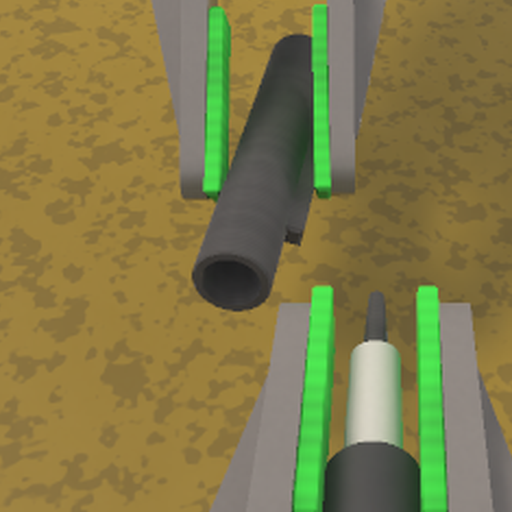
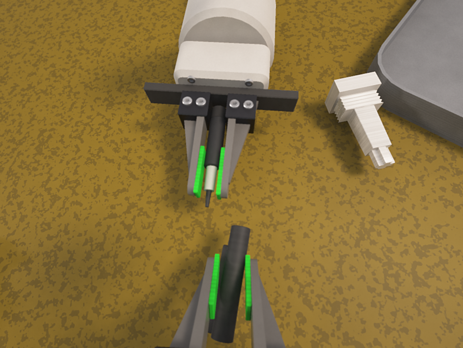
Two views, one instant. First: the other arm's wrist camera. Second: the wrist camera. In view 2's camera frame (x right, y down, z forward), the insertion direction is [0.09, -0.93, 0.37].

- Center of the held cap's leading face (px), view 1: (231, 283)
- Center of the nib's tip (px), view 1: (376, 296)
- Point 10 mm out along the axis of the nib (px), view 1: (378, 237)
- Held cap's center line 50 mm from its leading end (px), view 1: (300, 63)
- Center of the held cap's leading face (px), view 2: (241, 227)
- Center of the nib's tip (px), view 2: (206, 206)
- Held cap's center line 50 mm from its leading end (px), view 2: (222, 336)
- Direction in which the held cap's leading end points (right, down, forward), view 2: [0.19, -0.92, 0.36]
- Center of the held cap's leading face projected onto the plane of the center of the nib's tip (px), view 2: (242, 212)
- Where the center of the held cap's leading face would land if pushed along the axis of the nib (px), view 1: (221, 333)
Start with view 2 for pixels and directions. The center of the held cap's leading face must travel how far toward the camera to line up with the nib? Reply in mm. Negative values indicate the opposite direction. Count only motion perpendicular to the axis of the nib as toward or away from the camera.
5
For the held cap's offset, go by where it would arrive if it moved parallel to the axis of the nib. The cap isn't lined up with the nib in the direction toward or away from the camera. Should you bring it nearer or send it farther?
Nearer
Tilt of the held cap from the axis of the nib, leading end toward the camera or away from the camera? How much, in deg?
0°
